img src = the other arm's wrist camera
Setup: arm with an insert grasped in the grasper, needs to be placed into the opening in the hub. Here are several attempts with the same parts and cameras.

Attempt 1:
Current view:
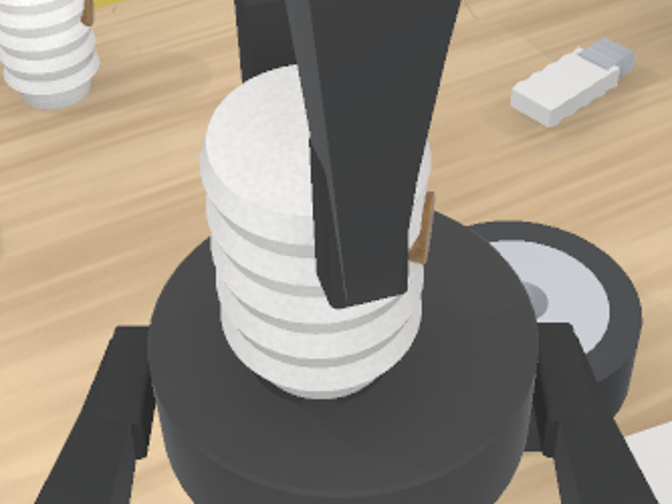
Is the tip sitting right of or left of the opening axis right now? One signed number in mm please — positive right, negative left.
0

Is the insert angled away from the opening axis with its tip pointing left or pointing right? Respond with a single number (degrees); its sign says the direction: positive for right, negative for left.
0

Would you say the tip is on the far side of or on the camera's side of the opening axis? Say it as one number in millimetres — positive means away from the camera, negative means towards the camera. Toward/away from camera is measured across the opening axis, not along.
-2

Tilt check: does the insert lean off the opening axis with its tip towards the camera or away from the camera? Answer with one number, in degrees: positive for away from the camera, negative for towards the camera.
5
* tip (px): (322, 338)

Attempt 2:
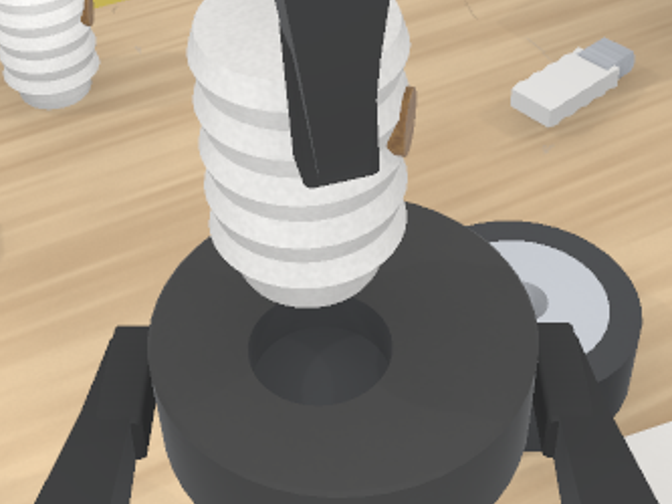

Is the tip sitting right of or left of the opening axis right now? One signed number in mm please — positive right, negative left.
-1

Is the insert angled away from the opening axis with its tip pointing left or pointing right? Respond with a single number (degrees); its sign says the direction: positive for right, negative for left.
0

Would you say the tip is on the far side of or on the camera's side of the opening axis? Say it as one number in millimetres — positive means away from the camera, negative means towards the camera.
6

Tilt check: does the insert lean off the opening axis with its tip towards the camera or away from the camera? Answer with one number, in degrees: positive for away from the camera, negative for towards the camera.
0
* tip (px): (310, 255)

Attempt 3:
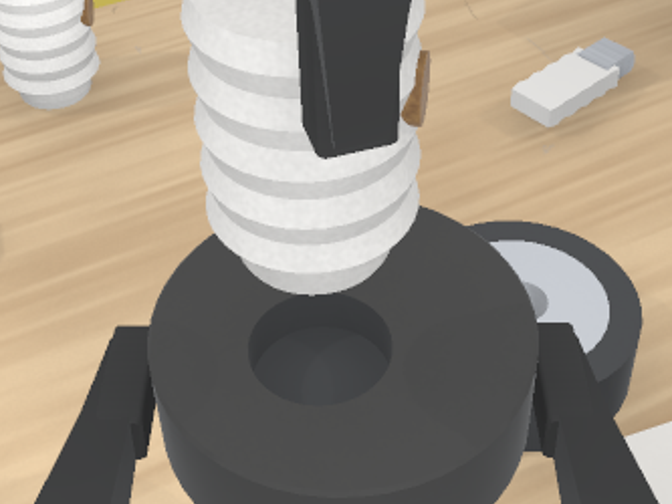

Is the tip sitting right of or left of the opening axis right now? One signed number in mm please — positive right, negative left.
0

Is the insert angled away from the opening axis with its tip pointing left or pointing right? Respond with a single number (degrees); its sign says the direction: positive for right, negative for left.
0

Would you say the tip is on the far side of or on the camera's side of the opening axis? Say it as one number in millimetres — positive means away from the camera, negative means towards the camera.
0

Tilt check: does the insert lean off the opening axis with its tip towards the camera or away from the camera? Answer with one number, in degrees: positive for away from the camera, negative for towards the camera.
0
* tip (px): (314, 239)

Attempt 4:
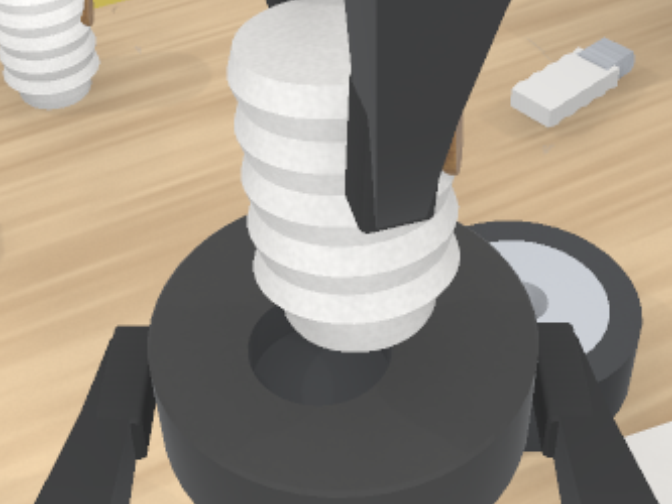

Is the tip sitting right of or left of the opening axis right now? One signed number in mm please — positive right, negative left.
5

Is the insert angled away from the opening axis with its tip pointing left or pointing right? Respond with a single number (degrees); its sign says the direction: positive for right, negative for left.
3

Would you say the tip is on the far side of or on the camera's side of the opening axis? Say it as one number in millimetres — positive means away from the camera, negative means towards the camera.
-2

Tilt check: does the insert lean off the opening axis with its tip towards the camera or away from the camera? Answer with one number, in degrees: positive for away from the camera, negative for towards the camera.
-9
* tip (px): (359, 303)

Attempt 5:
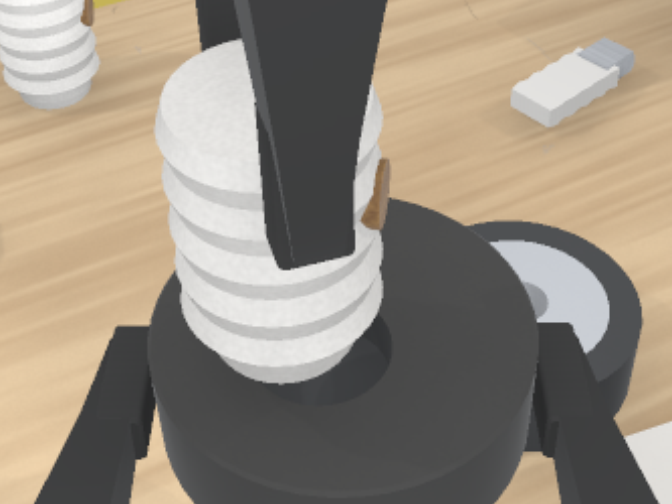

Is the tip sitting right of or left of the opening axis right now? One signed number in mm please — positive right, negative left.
-4

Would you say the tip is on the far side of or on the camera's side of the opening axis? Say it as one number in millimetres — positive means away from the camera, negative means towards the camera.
-1

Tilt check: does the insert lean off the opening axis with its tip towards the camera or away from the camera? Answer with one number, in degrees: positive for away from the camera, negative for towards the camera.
-1
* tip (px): (284, 327)

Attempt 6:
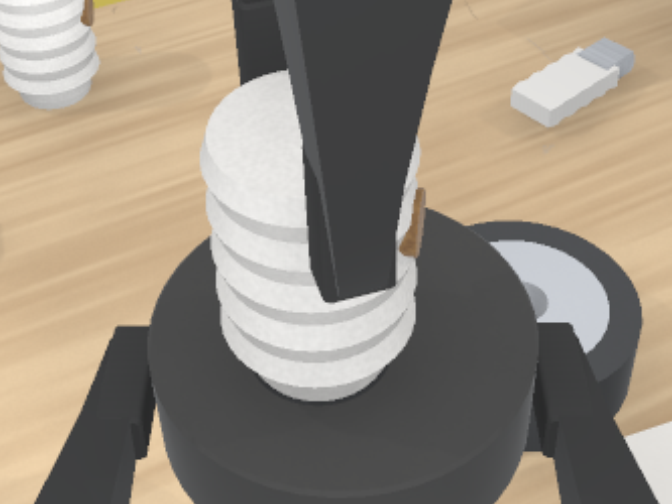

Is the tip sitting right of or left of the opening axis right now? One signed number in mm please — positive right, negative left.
0

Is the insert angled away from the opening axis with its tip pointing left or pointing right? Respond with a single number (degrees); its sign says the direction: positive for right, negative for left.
0

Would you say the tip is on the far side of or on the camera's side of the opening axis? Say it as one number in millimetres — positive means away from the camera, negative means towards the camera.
0

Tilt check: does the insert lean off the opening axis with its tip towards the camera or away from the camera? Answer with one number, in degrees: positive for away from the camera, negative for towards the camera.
0
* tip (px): (320, 345)
